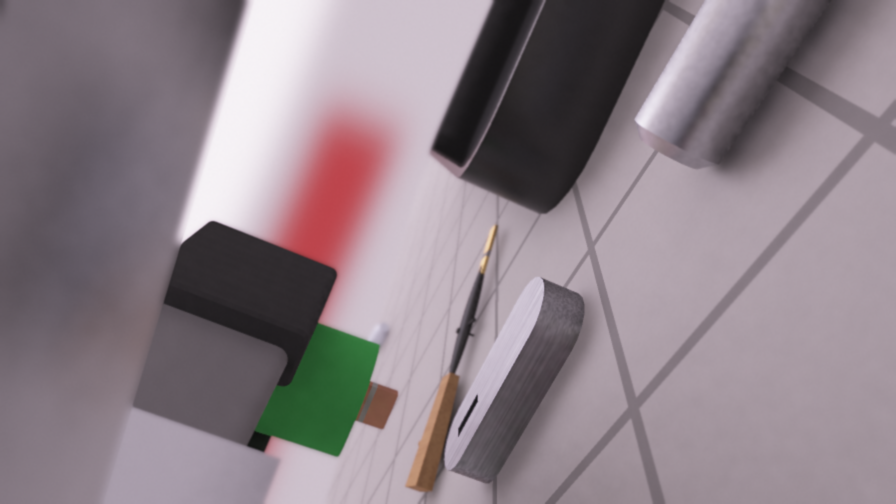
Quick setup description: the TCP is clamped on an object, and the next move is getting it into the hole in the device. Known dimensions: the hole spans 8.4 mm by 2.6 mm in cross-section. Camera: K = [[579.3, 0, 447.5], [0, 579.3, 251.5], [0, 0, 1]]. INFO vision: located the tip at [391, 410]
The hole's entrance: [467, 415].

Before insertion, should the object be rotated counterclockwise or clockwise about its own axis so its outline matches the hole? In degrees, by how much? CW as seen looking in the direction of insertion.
5° clockwise

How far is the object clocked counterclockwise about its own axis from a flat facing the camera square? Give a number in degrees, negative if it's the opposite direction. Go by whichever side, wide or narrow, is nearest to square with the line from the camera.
-31

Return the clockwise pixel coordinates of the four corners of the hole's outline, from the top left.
[477, 392], [478, 401], [458, 437], [458, 428]

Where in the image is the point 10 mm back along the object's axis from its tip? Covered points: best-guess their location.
[336, 391]

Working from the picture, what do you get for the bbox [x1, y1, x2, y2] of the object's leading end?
[383, 390, 399, 430]

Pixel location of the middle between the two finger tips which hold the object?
[241, 338]

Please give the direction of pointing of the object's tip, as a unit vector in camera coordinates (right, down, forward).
[0.92, 0.36, 0.14]

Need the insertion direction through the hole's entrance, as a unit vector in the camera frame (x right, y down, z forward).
[0.91, 0.38, 0.14]

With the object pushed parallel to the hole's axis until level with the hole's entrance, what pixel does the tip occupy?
[459, 435]
